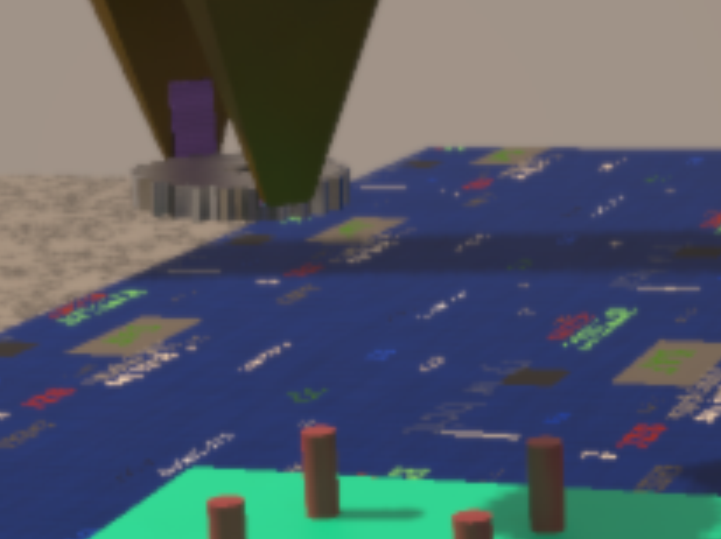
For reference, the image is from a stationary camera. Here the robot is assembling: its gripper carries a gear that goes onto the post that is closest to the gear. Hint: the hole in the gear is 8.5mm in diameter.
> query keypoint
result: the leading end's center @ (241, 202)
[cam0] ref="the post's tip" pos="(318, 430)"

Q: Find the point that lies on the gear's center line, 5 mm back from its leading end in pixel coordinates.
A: (240, 180)
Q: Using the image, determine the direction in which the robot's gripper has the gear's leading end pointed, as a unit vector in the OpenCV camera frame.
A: [0.01, 0.98, 0.18]
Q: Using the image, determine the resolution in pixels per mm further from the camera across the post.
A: 1.2
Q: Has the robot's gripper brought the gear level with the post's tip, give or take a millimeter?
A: no
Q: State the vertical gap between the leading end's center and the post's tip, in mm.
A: 54.6
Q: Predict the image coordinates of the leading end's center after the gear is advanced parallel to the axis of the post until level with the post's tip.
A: (256, 430)
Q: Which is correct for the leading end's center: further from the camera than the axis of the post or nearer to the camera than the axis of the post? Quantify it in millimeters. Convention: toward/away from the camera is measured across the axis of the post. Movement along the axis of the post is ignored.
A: Hard to tell from this view: somewhere between 5.0 mm nearer and 8.0 mm further. A closer look or another angle would help.
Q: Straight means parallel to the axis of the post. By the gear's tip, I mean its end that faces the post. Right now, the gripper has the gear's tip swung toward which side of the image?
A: Left
